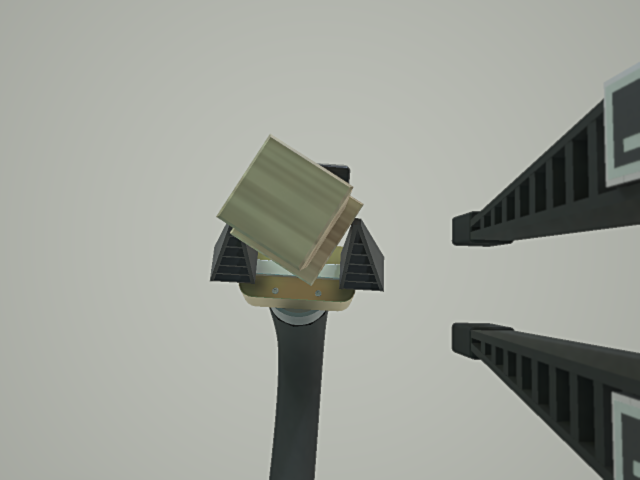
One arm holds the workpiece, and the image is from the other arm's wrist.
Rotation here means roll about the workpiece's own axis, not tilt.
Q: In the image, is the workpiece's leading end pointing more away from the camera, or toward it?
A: toward
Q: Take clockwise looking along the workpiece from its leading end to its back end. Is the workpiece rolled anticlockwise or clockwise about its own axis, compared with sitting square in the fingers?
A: clockwise
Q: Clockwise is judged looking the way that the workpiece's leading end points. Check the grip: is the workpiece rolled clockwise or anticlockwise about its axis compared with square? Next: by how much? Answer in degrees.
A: 29 degrees anticlockwise
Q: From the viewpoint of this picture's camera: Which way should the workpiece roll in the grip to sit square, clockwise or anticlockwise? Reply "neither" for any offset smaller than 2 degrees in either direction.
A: anticlockwise
